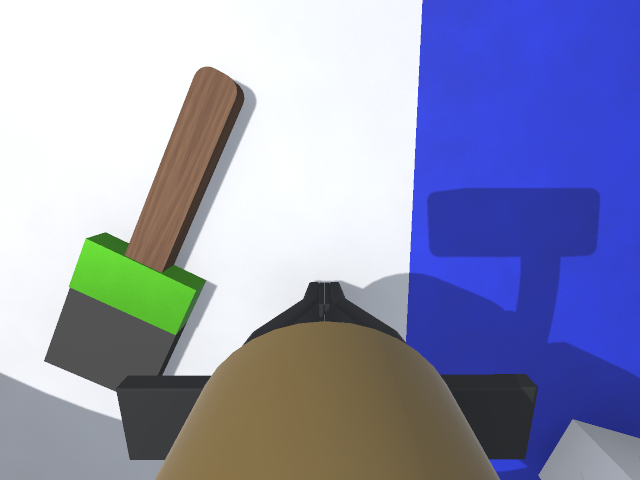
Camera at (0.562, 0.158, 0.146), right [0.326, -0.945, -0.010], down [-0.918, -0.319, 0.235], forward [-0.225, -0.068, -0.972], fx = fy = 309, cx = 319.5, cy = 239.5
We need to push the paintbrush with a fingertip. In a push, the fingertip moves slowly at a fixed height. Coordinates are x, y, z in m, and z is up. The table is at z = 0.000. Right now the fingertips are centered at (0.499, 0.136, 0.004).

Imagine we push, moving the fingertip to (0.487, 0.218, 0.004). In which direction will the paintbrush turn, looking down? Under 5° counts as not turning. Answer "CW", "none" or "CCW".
none

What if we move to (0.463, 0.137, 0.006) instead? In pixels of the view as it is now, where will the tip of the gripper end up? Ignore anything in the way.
(298, 365)

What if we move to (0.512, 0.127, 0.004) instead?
(349, 286)
